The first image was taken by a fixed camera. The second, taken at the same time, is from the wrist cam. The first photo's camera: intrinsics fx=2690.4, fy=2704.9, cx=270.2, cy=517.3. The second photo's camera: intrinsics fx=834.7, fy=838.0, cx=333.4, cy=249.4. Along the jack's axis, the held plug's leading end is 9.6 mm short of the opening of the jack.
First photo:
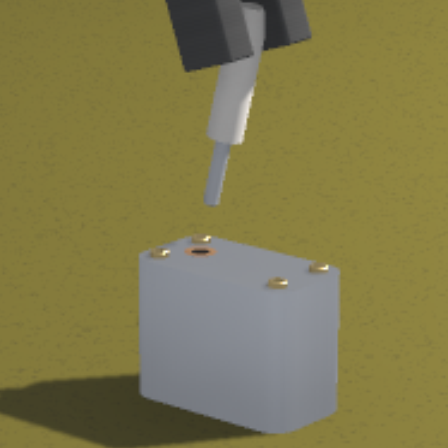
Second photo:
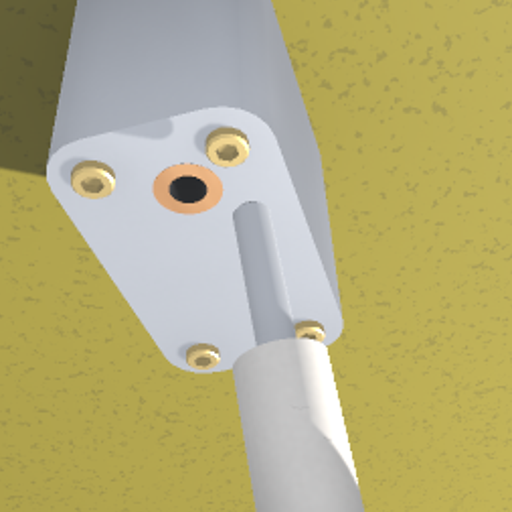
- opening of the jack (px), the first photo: (200, 251)
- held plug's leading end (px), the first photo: (210, 204)
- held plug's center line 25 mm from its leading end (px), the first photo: (230, 110)
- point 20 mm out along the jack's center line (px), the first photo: (200, 173)
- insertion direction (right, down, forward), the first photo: [-0.01, 0.92, 0.38]
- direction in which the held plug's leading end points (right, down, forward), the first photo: [-0.21, 0.88, 0.43]
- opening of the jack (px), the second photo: (188, 189)
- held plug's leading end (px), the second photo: (250, 209)
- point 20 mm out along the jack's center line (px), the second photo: (185, 324)
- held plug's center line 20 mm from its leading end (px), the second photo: (284, 380)
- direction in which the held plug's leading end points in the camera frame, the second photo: [-0.21, -0.83, 0.51]
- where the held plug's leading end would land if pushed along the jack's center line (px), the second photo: (247, 149)
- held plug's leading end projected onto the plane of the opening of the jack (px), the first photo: (210, 241)
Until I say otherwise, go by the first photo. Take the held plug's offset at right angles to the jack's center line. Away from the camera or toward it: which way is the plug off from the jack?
away
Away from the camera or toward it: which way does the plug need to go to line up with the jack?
toward
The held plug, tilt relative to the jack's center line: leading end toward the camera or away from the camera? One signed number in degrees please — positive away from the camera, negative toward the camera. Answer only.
4
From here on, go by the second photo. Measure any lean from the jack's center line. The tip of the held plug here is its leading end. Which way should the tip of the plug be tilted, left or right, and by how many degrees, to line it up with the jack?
Right, 7 degrees
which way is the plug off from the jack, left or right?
right
